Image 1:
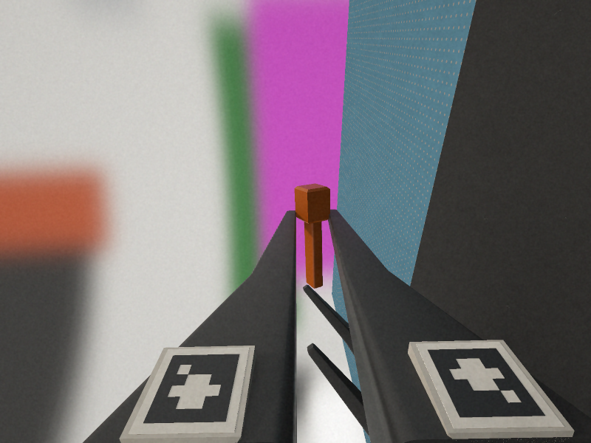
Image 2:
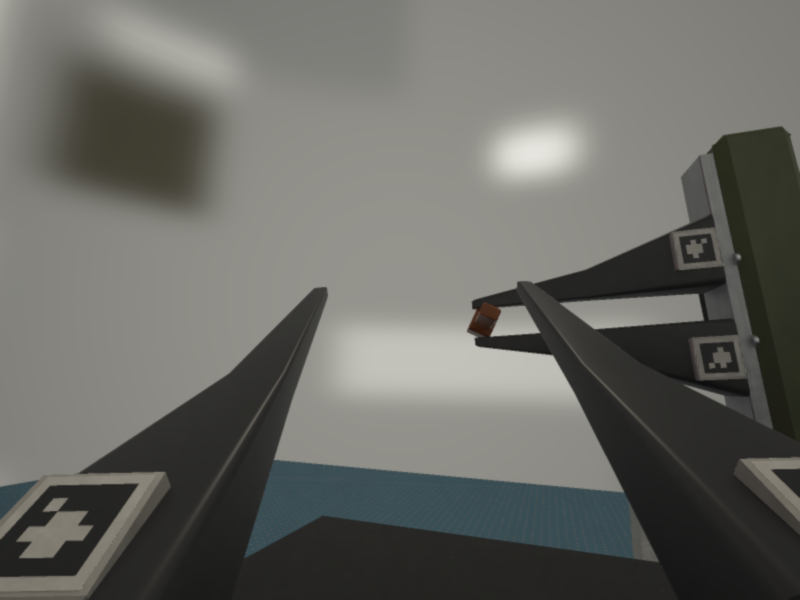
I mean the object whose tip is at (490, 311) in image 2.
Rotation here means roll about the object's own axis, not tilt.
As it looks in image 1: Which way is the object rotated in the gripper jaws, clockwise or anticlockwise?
anticlockwise

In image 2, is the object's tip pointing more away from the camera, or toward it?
toward

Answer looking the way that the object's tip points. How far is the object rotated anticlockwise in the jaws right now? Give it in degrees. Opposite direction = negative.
29

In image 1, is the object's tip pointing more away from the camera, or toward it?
away

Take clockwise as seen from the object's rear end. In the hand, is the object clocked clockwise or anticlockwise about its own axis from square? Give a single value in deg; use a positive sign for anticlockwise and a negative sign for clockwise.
29
